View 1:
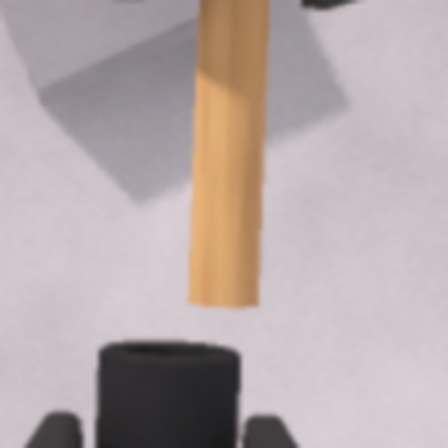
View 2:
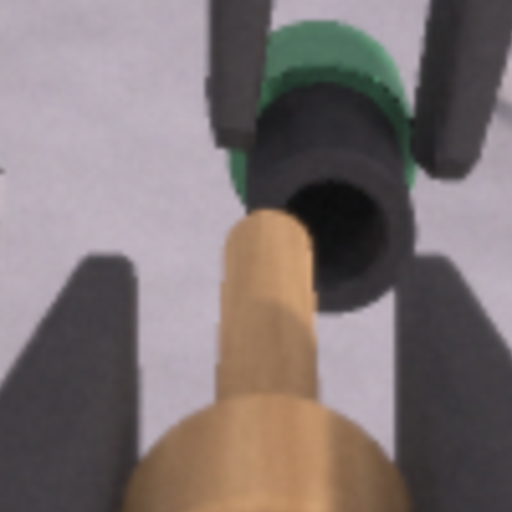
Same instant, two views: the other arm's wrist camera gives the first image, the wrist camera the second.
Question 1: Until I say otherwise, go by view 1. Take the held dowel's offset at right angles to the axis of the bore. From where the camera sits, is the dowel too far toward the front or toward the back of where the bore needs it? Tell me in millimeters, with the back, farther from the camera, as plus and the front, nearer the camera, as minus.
+1 mm
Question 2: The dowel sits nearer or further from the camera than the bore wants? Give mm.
Further, 1 mm.
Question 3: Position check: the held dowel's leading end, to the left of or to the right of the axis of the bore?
Right
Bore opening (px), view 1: [170, 349]
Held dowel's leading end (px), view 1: [223, 303]
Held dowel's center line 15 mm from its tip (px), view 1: [229, 127]
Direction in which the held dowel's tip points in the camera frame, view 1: [-0.04, 1.00, 0.01]
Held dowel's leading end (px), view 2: [267, 252]
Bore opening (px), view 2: [330, 233]
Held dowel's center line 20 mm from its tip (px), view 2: [267, 361]
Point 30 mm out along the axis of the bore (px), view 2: [346, 399]
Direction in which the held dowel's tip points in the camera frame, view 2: [0.03, -0.16, 0.99]
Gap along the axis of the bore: 4 mm
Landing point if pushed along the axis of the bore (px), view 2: [267, 235]
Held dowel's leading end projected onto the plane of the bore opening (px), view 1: [221, 349]
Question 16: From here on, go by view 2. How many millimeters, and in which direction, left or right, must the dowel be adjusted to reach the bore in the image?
4 mm, right
